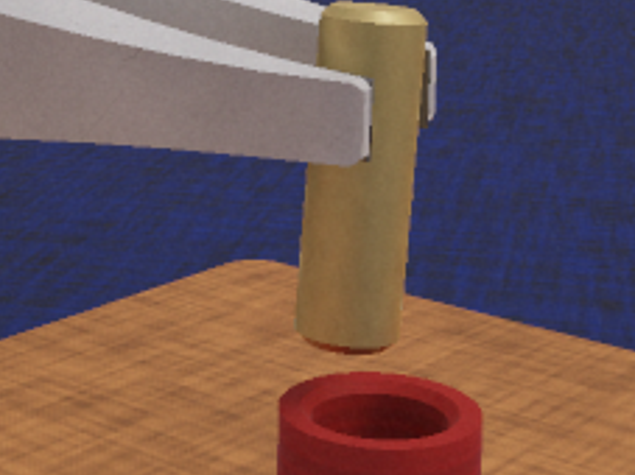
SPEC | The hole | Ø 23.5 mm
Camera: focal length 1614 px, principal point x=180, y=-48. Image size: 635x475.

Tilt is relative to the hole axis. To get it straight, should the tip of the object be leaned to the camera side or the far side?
Lean it 3° to the far side.
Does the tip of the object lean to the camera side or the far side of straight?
It leans to the camera side, by 3°.
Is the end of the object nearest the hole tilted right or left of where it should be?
left
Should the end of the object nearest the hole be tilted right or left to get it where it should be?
right
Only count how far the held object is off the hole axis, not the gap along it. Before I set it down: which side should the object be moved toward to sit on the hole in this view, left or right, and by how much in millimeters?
Right, 6.1 millimeters
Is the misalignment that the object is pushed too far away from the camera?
Yes
